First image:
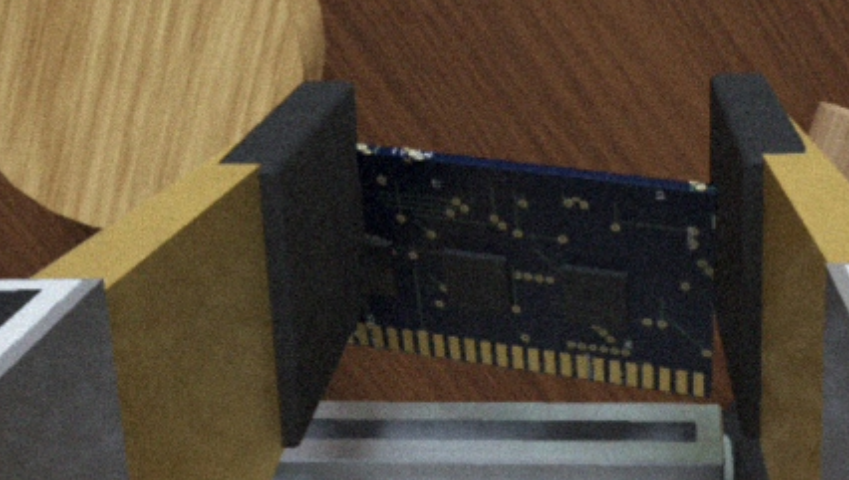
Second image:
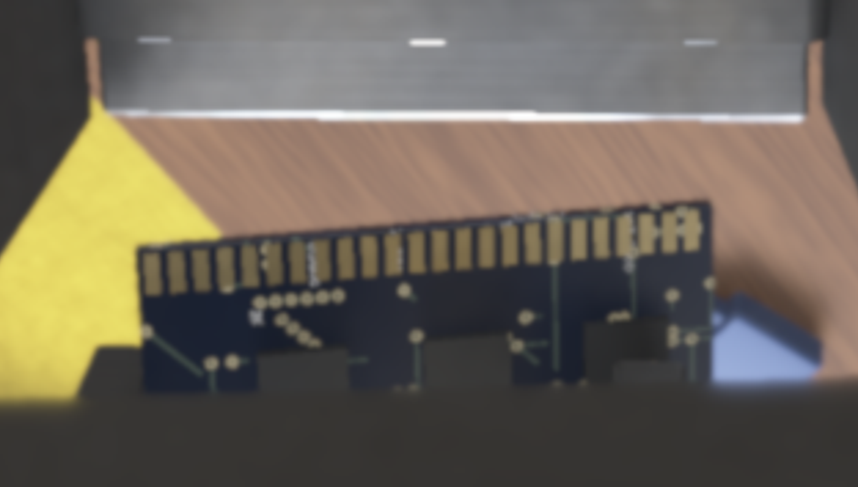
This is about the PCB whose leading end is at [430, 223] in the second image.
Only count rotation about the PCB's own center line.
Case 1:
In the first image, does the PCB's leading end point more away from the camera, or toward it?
away
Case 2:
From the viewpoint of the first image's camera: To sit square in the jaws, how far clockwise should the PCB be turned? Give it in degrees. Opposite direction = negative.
-14
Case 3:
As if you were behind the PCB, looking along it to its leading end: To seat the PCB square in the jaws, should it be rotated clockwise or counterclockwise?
counterclockwise
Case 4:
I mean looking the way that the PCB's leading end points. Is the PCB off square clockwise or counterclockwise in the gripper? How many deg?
14° clockwise
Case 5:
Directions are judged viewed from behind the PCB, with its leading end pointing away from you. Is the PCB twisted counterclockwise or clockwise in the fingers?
clockwise
